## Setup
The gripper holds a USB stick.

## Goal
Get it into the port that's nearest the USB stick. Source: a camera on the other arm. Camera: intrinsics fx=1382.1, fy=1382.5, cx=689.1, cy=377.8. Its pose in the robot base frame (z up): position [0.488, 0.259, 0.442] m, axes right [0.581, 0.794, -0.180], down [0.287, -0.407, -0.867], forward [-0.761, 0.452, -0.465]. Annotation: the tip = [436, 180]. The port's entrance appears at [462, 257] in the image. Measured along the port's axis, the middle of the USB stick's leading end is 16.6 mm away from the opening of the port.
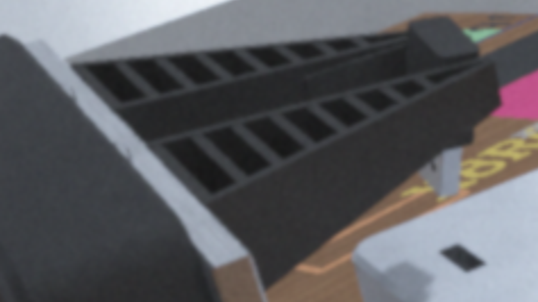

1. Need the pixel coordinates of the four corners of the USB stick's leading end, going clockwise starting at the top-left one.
[413, 167], [432, 163], [459, 194], [439, 198]

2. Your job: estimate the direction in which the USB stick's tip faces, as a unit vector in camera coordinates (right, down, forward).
[-0.17, 0.74, 0.65]

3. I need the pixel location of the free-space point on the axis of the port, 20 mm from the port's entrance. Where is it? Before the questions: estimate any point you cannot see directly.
[444, 173]

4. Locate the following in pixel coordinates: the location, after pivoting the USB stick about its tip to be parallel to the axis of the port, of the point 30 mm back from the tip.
[406, 43]

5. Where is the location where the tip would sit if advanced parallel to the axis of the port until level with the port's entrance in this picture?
[451, 250]

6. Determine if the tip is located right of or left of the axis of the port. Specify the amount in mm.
Left, 2 mm

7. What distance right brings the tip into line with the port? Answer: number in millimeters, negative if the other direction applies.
+2

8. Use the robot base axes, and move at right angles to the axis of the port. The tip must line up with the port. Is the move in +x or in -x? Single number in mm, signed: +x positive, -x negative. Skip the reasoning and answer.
+5

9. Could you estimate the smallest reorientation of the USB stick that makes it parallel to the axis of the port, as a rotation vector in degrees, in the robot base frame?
[8, -14, -1]

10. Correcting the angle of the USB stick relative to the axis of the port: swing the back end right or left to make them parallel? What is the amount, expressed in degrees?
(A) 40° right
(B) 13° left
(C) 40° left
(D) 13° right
B

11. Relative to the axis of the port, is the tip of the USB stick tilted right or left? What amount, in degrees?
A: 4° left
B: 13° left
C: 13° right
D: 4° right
B

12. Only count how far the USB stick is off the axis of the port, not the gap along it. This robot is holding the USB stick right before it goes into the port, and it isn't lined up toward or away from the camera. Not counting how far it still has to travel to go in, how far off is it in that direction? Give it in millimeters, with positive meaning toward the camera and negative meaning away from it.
-4 mm

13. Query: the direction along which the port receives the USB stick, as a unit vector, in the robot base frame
[-0.15, 0.00, -0.99]

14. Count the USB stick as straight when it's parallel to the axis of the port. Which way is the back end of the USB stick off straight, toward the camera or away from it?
Toward the camera, by 9°.

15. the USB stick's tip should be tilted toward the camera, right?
yes
